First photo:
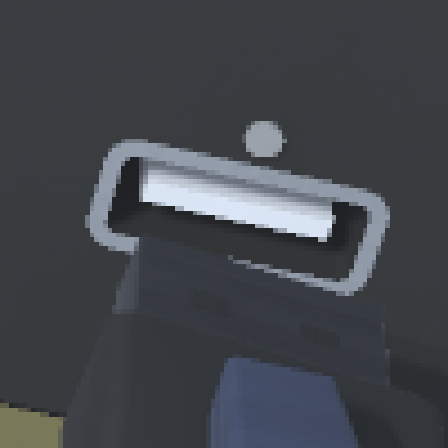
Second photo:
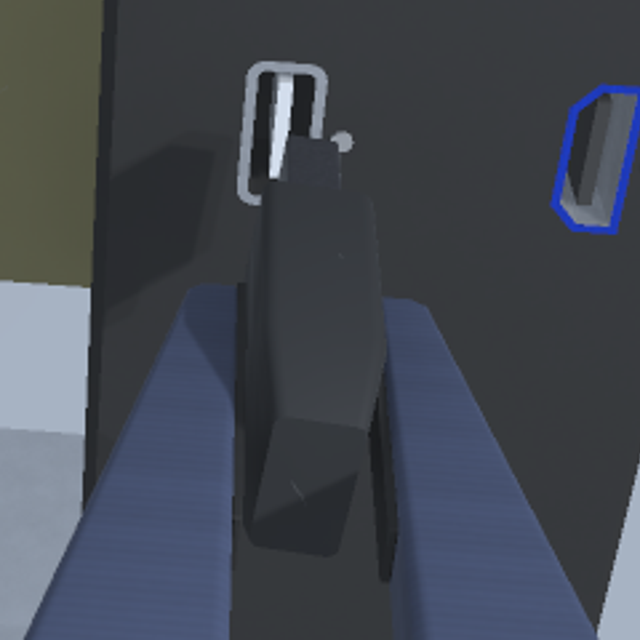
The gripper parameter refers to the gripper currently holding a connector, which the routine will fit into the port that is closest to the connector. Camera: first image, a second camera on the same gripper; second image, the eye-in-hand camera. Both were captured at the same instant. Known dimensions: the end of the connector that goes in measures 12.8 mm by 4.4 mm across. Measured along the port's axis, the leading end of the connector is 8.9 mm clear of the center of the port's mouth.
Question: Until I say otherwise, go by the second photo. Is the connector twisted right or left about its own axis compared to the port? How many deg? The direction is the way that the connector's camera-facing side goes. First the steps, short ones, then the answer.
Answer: Across its tip, its midline runs from (274, 195) to (325, 203)
Matched to the port, that would run from (274, 197) to (325, 201)
So it's rolled about 5° right
So: Right, 5°
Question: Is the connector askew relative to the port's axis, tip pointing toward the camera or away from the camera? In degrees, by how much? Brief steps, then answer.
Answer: Tip at (299, 199)
30 mm back along its center line: (306, 469)
If it were straight, that would be at (307, 477)
The difference has a component of 7.7 px toward the camera
At about 11.03 px/mm, that's 7.7 / 11.03 = 0.7 mm
Its back end leans asin(0.7 / 30) = 1° that way, so its tip points away from the camera
So: Away, 1°
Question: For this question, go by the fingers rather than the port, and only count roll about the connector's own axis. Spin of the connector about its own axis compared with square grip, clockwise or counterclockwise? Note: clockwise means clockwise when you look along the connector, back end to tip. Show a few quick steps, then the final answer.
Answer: Across its tip, its midline runs from (274, 195) to (325, 203)
Square in the fingers, that would run from (274, 197) to (325, 201)
So it's rolled about 5° clockwise
So: Clockwise
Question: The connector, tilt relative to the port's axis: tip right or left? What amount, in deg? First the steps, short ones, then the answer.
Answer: Tip at (299, 199)
30 mm back along its center line: (306, 469)
If it were straight, that would be at (307, 477)
The difference has a component of 1.3 px left
At about 15.0 px/mm, that's 1.3 / 15.0 = 0.1 mm
Its back end leans asin(0.1 / 30) = 0° that way
So: 0°
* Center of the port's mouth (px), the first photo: (237, 219)
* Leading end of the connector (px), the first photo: (249, 300)
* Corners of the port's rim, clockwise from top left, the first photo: (125, 153), (374, 207), (347, 284), (102, 230)
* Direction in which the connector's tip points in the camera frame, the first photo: [0.07, -0.43, 0.90]
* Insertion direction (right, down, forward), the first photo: [0.04, -0.43, 0.90]
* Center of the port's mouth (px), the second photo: (281, 136)
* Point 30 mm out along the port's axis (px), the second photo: (284, 379)
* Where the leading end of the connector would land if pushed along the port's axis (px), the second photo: (298, 137)
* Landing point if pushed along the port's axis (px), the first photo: (244, 196)
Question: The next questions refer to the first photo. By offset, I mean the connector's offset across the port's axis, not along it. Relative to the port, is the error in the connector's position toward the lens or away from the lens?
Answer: Toward the lens
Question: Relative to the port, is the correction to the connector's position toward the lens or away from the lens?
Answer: Away from the lens
